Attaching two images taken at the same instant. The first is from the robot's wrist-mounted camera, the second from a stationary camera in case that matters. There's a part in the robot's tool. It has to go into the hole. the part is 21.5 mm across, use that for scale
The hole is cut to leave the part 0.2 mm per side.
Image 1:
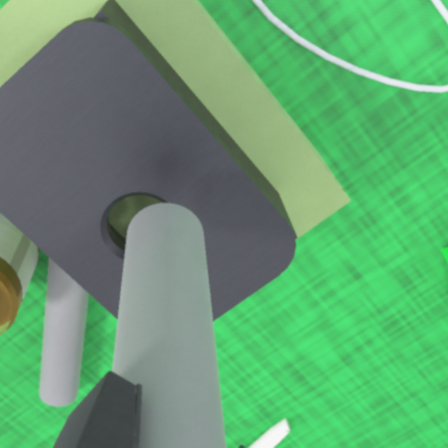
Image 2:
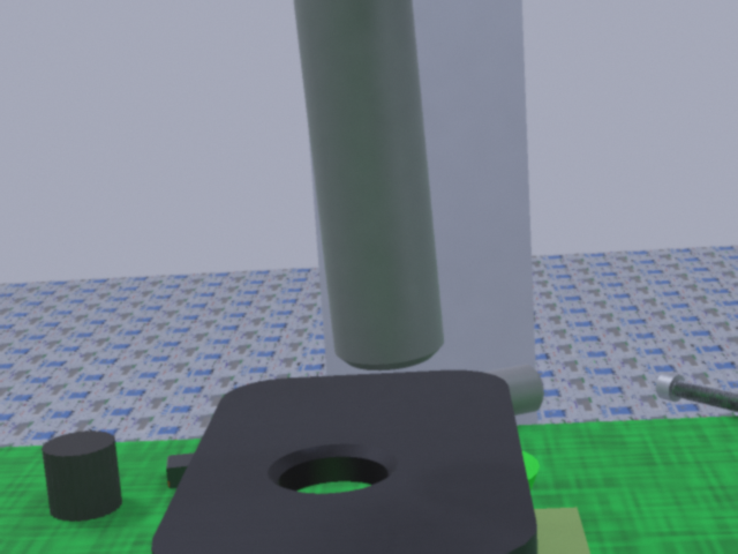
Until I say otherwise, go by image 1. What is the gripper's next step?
Swing the part's rear end 3° closer to the camera, pivoting on its tip. Move the part 8 mm left and 10 mm farther from the camera. Then push it straight in.
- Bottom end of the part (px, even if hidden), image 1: (165, 232)
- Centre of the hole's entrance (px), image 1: (140, 228)
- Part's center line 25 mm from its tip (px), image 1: (165, 285)
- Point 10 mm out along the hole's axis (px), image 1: (138, 243)
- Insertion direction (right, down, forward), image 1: [-0.02, -0.42, 0.91]
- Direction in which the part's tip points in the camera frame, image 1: [-0.02, -0.48, 0.88]
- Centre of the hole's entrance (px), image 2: (332, 467)
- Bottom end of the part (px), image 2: (390, 355)
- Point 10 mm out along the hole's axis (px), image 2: (329, 419)
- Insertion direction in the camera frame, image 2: [0.07, 0.97, 0.22]
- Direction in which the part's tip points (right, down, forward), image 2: [0.11, 0.96, 0.26]
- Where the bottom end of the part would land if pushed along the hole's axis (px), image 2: (397, 460)
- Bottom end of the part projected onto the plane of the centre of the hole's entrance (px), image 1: (165, 200)
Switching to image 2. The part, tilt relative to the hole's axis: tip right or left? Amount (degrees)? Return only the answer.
2° right
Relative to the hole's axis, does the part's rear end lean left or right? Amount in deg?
2° left
